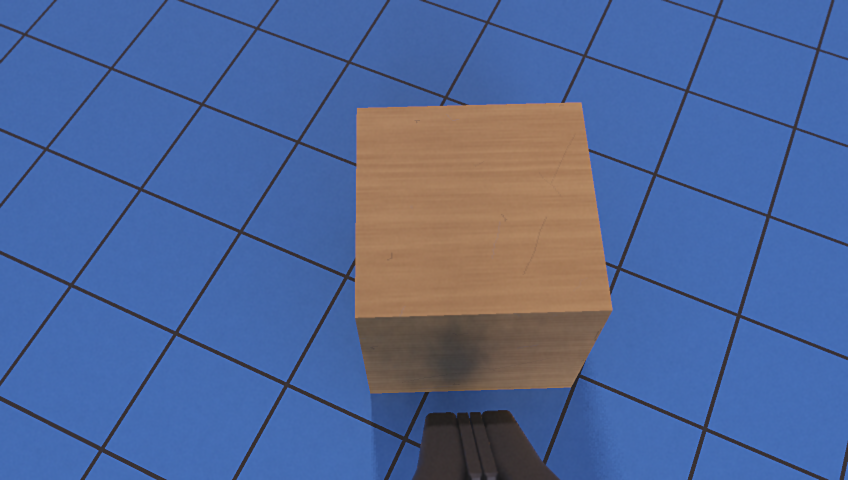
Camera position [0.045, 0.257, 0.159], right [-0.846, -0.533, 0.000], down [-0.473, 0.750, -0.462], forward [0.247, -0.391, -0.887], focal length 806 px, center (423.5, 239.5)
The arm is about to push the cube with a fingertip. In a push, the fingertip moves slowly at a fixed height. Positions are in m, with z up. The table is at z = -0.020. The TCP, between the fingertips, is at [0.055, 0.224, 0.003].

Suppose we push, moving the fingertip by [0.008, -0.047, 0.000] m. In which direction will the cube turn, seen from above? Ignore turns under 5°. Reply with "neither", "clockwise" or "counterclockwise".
counterclockwise

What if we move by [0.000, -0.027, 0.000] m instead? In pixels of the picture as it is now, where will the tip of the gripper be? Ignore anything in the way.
[537, 348]

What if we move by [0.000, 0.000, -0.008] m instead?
[468, 471]

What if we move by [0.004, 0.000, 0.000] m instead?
[451, 451]
